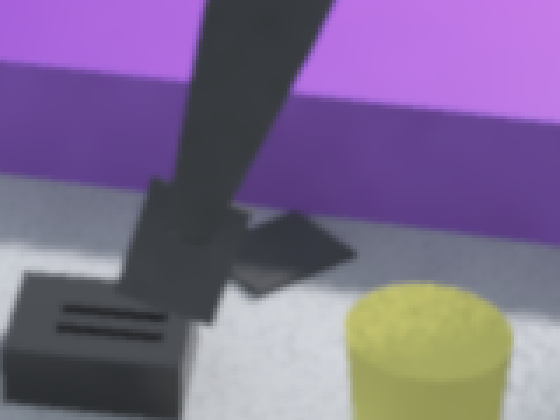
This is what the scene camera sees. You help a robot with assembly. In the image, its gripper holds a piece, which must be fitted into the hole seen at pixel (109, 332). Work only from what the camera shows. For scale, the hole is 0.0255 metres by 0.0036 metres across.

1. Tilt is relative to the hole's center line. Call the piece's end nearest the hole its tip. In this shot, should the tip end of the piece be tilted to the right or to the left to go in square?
It should be tilted to the right.
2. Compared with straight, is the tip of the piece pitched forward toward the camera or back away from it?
The tip is pitched forward toward the camera.
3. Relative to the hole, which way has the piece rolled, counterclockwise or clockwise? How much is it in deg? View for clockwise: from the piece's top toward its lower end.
Clockwise, 2°
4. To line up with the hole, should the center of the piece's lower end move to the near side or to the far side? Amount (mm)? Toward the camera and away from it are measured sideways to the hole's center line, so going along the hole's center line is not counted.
Far side, 4.7 mm
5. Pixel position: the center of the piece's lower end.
(163, 308)
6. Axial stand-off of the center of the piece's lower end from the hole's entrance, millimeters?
10.5 mm
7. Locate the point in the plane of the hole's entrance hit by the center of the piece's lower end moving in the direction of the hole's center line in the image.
(163, 345)
